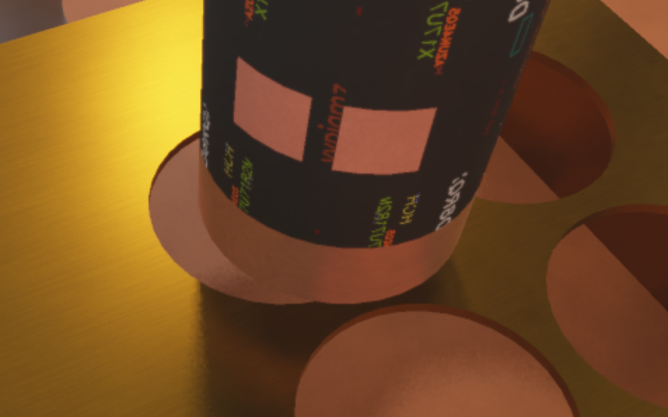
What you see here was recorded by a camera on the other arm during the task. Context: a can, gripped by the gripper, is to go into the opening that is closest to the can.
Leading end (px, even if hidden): [329, 203]
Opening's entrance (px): [275, 203]
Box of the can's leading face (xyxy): [206, 117, 452, 301]
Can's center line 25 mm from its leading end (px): [345, 122]
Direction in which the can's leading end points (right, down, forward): [-0.05, 0.51, 0.86]
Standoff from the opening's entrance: 10.9 mm
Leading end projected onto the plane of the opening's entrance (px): [323, 234]
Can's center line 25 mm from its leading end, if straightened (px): [345, 122]
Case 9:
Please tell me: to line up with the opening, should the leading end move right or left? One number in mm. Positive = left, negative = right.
13.3
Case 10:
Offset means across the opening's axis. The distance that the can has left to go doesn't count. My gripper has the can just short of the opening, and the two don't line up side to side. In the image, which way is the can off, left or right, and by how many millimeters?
Right, 13.3 mm
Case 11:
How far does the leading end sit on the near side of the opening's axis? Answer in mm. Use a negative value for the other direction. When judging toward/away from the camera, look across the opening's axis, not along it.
7.9
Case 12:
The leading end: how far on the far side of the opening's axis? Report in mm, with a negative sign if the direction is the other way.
-7.9
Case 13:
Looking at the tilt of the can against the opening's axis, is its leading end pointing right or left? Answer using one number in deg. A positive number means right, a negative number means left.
0
